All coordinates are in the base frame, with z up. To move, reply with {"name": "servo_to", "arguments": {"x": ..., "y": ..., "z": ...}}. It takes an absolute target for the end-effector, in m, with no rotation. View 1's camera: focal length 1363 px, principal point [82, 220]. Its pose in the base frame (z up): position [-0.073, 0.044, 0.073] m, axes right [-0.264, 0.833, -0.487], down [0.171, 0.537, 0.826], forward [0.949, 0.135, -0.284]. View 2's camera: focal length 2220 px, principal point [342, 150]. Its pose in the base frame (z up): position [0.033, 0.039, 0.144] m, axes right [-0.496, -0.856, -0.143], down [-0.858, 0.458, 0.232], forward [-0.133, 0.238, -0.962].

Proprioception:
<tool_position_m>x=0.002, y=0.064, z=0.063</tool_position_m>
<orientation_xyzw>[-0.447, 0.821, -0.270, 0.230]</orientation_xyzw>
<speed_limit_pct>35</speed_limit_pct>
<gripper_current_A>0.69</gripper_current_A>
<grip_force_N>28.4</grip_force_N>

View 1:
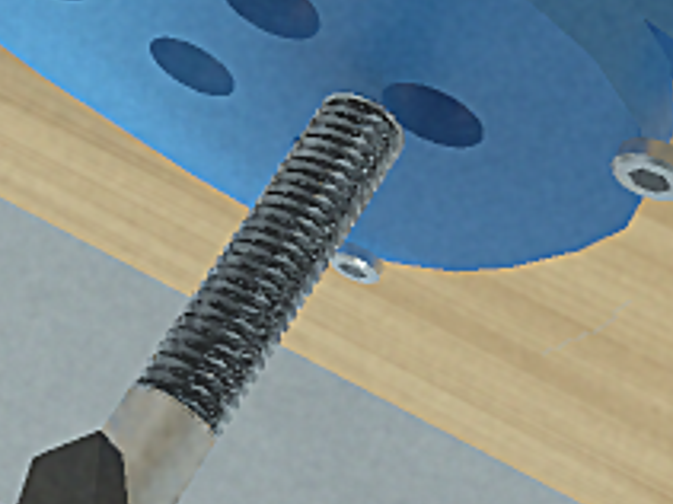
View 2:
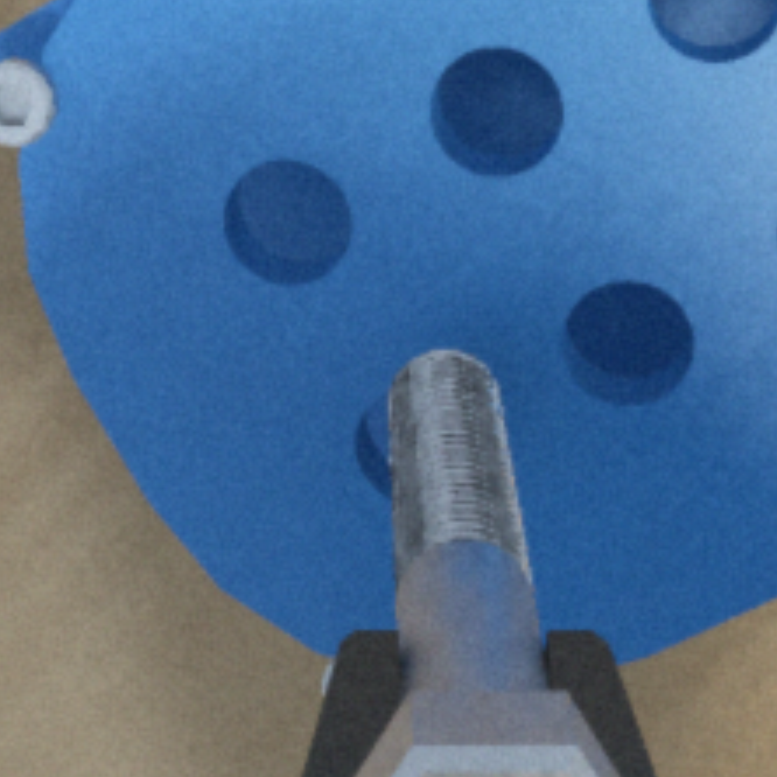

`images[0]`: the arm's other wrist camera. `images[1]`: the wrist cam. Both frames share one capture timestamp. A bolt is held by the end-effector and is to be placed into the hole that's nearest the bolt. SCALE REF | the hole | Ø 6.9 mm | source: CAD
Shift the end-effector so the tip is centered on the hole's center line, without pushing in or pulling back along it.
{"name": "servo_to", "arguments": {"x": 0.000, "y": 0.067, "z": 0.063}}
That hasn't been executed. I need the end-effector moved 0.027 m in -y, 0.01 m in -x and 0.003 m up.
{"name": "servo_to", "arguments": {"x": -0.008, "y": 0.037, "z": 0.066}}
